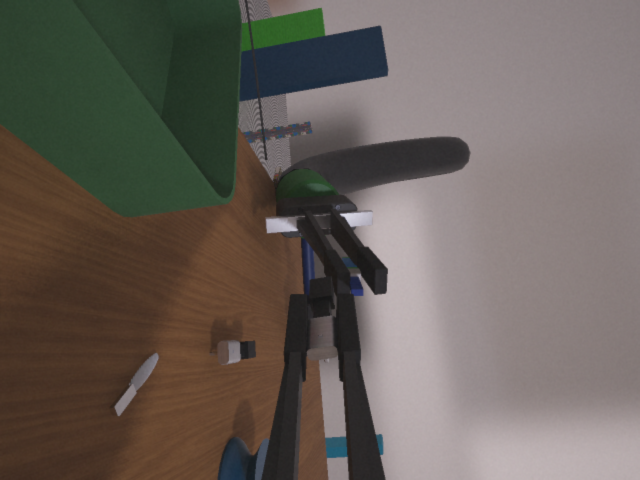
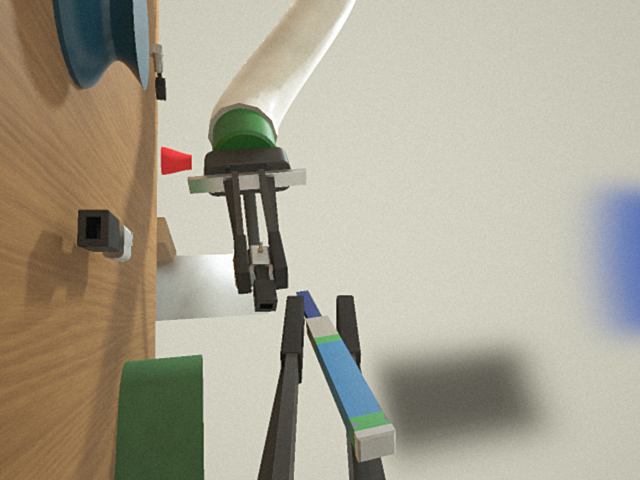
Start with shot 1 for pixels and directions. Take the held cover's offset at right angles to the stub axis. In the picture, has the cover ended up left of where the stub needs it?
Yes

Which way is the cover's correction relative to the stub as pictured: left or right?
Right

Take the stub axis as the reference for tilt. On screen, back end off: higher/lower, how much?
Lower, 23°

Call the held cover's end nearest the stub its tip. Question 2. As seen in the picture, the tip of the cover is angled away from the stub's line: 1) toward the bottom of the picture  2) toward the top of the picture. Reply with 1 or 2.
2

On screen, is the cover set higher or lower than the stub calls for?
higher

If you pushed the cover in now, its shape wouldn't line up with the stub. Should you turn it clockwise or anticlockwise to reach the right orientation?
Turn it clockwise.

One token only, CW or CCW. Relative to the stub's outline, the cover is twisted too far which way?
CCW

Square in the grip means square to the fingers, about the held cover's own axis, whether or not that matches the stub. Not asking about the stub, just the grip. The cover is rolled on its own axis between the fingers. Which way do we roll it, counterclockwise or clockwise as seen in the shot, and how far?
Clockwise, 10°
